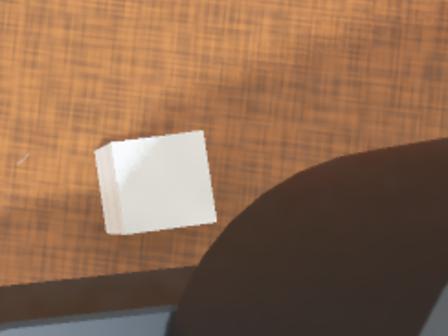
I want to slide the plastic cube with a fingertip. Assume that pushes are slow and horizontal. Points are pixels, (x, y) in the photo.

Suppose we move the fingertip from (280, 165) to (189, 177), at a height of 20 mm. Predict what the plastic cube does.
It slides along with almost no turn.
